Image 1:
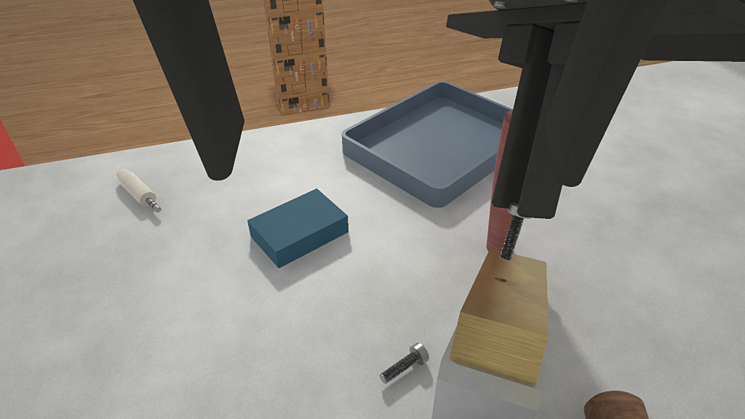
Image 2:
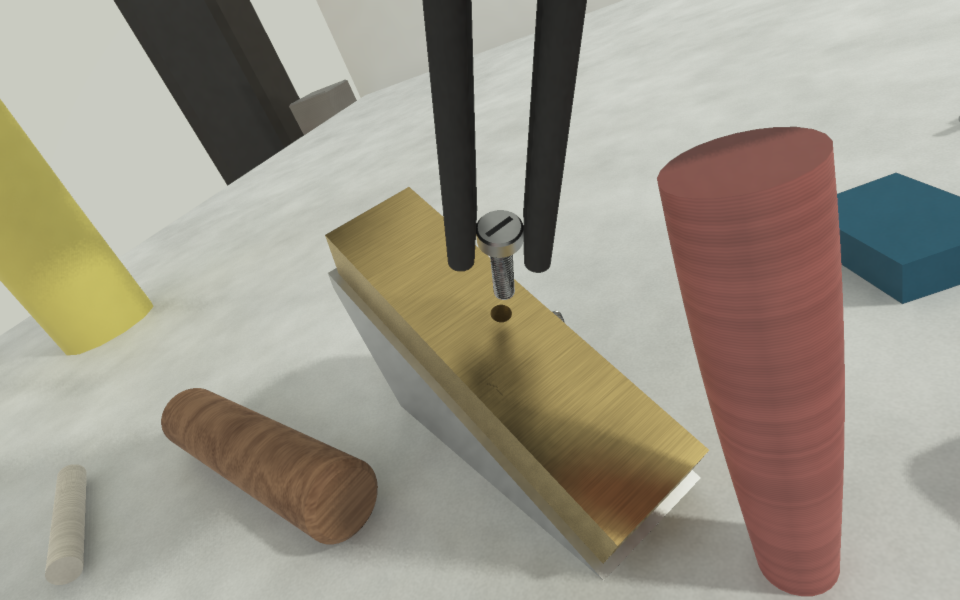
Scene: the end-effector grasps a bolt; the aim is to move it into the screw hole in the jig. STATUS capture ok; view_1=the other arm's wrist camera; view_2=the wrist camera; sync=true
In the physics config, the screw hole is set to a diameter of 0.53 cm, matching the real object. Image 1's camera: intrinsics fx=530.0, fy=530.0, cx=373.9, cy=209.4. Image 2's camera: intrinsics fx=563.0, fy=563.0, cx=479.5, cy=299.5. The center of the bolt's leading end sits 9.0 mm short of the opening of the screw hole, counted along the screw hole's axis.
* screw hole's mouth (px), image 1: (500, 279)
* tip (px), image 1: (504, 258)
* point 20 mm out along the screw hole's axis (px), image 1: (511, 233)
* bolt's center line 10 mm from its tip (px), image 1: (512, 236)
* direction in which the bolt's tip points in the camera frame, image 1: [-0.25, 0.94, 0.22]
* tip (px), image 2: (504, 291)
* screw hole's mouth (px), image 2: (501, 313)
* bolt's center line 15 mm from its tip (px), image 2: (501, 251)
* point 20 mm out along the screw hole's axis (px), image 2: (502, 261)
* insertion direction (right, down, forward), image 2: [0.02, 0.58, 0.81]
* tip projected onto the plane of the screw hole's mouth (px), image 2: (503, 313)
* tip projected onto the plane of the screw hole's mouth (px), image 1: (500, 279)
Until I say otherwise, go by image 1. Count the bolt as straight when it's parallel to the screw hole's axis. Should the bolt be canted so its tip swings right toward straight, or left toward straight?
Right
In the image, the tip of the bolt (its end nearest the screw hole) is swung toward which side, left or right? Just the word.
left
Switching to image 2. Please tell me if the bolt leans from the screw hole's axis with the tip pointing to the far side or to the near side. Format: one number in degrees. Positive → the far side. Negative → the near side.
3
